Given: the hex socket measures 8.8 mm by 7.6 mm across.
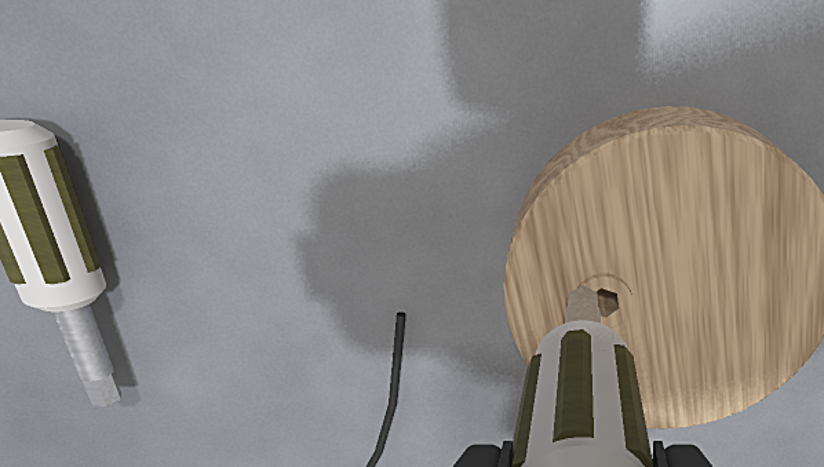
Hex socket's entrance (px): (603, 303)
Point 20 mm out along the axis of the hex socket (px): (607, 344)
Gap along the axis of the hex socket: 3.5 mm
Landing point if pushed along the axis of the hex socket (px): (582, 293)
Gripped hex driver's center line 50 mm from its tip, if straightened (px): (587, 430)

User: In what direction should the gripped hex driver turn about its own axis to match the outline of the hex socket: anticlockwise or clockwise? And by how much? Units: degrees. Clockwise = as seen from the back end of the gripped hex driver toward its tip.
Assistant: Anticlockwise, 9 degrees

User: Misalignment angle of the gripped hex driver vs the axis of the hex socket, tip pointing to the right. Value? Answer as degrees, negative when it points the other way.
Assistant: 0

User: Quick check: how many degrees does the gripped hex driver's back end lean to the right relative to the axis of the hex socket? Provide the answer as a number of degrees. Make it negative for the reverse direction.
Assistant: 0

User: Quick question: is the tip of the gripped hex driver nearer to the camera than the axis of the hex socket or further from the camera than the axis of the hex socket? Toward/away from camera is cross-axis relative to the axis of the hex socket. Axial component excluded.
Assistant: Nearer

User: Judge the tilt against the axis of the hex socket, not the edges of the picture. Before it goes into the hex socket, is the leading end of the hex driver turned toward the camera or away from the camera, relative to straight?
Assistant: away

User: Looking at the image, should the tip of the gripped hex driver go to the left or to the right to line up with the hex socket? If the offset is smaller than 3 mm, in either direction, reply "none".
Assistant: Right

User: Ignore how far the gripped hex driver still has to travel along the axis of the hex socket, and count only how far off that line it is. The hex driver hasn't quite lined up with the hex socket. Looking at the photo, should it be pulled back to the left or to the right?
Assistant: It should be pulled back to the right.
